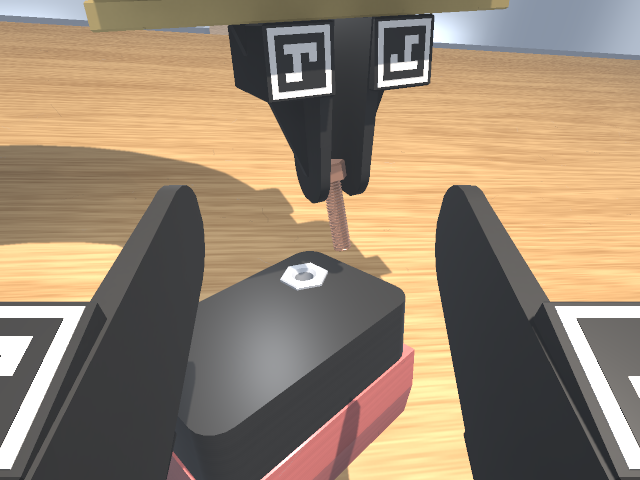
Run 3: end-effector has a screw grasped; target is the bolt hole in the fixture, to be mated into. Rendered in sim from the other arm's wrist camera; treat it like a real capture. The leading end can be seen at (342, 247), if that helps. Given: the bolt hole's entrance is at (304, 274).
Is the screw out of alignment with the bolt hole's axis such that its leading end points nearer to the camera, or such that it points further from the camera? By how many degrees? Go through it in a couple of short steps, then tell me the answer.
If it were straight, the screw would be seen about 62° from end-on
It's seen about 68° from end-on
Its rear end leans 68 - 62 = 6° further from the camera, so its leading end points nearer to the camera
So: 6 degrees nearer
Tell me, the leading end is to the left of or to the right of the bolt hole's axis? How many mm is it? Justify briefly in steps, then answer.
Leading end at (342, 247), bolt hole at (304, 274)
Gap along the axis ≈ 9.3 mm
Pushed straight in, it lands at (343, 271)
Its miss has a component of 39.1 px to the right
Scale that way ≈ 2.94 px/mm
Offset = 39.1 / 2.94 = 13.3 mm
So: 13.3 mm right
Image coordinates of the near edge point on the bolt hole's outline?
(304, 279)
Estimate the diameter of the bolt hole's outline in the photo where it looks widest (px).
19
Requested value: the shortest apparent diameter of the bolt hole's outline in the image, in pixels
10
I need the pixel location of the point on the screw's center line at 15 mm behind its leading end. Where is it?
(335, 204)
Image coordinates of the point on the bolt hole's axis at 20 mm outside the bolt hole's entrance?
(300, 220)
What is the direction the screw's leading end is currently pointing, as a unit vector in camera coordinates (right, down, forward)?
[0.17, 0.92, 0.35]
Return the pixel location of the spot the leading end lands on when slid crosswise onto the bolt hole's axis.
(302, 250)
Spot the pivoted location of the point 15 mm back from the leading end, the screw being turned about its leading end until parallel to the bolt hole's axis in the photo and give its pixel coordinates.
(341, 205)
